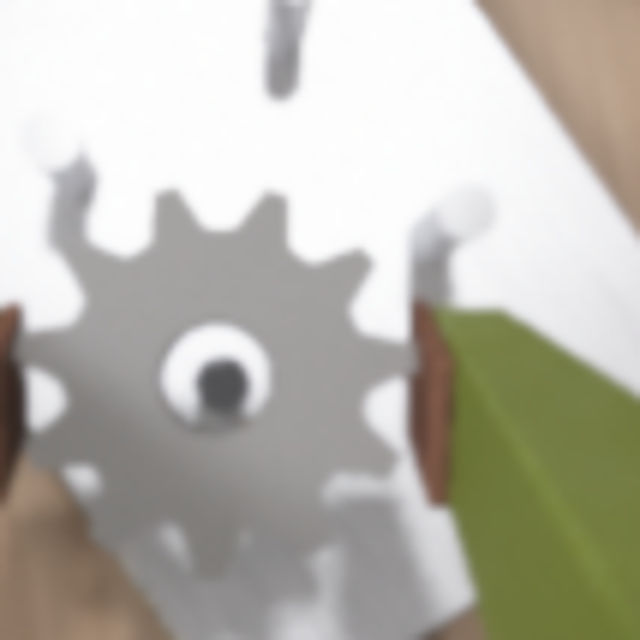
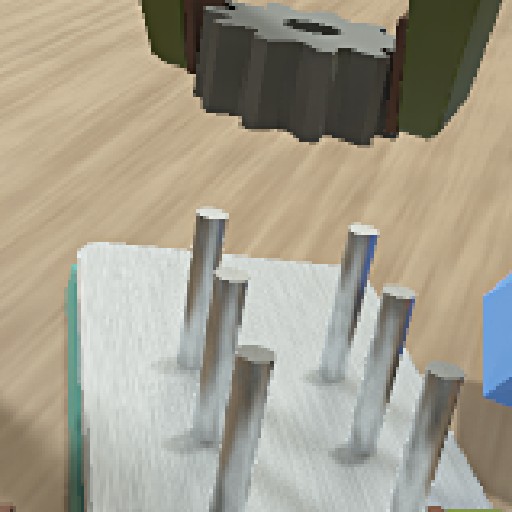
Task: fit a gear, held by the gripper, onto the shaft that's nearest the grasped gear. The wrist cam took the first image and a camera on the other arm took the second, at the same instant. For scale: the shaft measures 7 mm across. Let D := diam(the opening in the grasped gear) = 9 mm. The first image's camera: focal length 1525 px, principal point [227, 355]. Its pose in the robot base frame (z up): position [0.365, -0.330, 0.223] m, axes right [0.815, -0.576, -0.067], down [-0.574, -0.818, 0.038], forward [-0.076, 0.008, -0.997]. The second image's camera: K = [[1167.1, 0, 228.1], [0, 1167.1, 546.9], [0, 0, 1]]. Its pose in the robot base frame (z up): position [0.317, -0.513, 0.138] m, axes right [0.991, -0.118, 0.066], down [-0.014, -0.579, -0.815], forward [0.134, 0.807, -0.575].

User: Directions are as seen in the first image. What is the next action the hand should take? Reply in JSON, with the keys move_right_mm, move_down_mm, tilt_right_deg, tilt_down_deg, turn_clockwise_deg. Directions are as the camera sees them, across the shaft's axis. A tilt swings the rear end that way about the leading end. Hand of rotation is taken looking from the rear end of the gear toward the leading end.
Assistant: {"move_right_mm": 0.6, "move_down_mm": 0.6, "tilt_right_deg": 0, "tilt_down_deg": 0, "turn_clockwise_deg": 0}
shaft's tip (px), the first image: [222, 383]
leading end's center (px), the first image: [216, 379]
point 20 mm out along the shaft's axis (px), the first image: [222, 384]
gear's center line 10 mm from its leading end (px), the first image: [215, 379]
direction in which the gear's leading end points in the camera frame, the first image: [0.00, 0.02, 1.00]
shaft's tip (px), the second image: [255, 353]
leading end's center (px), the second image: [297, 112]
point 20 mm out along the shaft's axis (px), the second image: [275, 241]
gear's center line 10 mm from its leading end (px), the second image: [309, 43]
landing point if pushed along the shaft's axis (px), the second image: [254, 350]
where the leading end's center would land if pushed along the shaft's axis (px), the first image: [217, 377]
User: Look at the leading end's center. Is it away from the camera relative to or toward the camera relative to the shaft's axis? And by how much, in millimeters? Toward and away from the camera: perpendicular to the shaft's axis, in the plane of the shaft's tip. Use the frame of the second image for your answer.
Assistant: away, 1 mm
